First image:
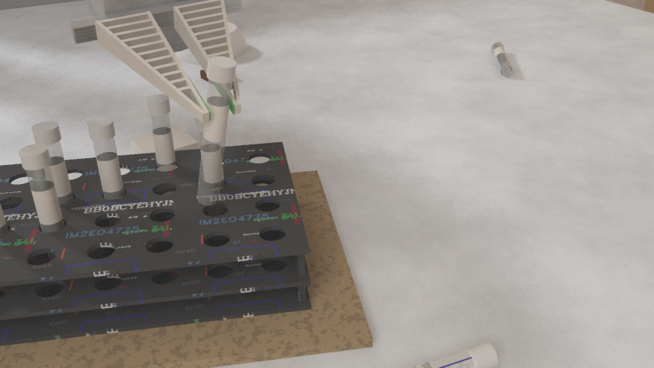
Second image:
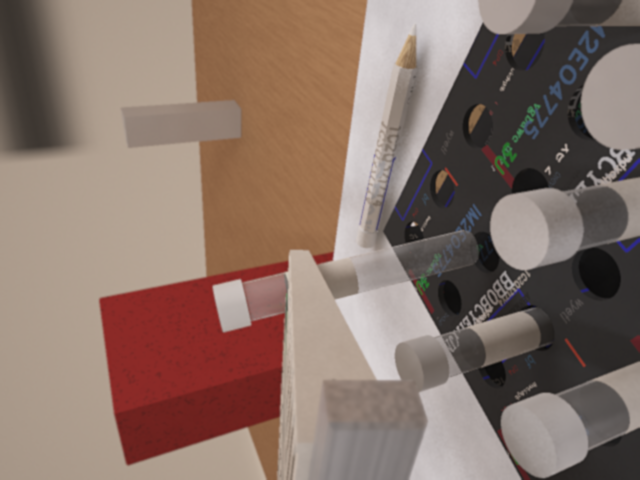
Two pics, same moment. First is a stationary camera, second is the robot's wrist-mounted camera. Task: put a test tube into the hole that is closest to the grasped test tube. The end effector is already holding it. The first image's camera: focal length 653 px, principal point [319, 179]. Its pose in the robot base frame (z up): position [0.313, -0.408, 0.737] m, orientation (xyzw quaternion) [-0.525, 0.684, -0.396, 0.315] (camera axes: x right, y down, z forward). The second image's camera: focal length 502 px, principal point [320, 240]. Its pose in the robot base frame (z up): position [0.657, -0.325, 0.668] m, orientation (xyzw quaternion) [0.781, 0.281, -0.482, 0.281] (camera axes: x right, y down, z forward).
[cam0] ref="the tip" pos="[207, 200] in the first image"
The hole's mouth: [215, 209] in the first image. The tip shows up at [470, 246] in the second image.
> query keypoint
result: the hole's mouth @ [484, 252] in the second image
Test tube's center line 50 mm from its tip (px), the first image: [217, 108]
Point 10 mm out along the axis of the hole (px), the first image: [213, 192]
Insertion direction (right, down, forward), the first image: [0.02, 0.87, 0.49]
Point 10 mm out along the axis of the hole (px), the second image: [456, 258]
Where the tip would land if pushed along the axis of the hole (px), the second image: [487, 242]
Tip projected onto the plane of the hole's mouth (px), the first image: [208, 211]
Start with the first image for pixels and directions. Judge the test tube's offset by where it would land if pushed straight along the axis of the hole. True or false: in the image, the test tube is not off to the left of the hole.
False
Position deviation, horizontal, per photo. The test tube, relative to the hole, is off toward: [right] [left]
Left
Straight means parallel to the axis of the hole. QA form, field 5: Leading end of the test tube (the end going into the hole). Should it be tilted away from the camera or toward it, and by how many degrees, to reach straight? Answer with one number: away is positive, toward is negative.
-5°
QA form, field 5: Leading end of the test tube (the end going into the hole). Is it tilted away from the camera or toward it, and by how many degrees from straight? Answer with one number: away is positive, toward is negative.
5°
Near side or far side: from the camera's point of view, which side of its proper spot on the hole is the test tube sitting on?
Near side
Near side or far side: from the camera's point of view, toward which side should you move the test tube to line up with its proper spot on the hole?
Far side
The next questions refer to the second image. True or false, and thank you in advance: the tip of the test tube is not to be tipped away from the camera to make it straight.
False
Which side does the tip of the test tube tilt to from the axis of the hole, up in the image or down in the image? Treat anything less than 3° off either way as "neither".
neither
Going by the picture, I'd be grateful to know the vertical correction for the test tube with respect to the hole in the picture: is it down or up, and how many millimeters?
Down, 2.5 mm
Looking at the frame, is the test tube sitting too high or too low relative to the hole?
Too high
